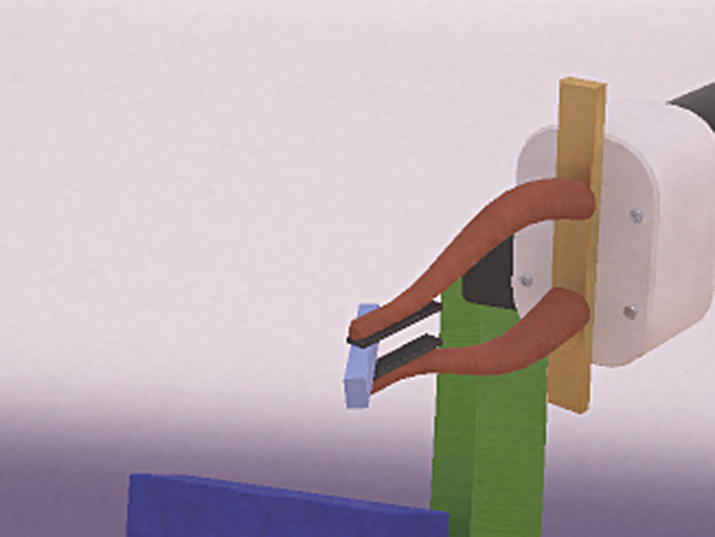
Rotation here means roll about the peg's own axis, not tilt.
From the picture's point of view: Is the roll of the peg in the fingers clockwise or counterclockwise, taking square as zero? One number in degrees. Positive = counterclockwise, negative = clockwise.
5
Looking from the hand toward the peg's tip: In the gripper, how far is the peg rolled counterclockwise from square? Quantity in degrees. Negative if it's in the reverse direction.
-5
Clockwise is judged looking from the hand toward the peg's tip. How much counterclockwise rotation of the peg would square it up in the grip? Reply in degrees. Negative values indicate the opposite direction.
5
